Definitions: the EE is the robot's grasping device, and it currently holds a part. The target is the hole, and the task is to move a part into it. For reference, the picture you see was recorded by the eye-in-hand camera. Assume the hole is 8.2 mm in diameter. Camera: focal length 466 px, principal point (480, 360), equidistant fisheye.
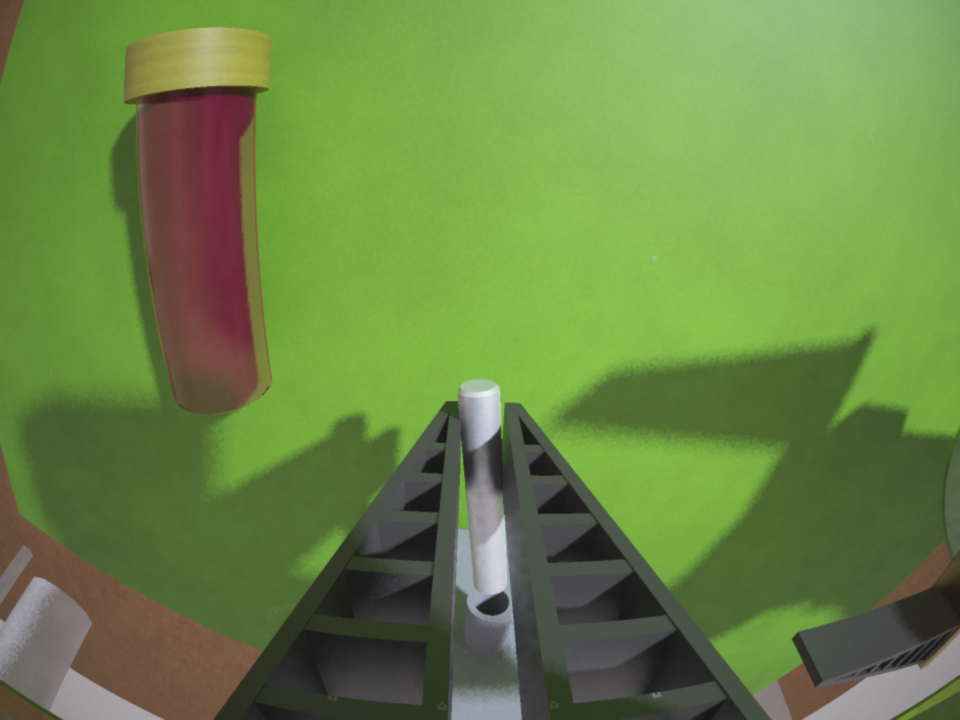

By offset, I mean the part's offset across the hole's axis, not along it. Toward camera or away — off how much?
1 mm toward the camera.
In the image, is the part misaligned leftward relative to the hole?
Yes
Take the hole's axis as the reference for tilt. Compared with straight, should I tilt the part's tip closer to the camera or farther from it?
Farther from the camera.
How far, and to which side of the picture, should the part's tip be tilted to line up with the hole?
8° to the left
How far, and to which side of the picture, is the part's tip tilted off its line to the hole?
8° to the right
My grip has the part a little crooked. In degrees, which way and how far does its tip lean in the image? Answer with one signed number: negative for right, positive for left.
-8°
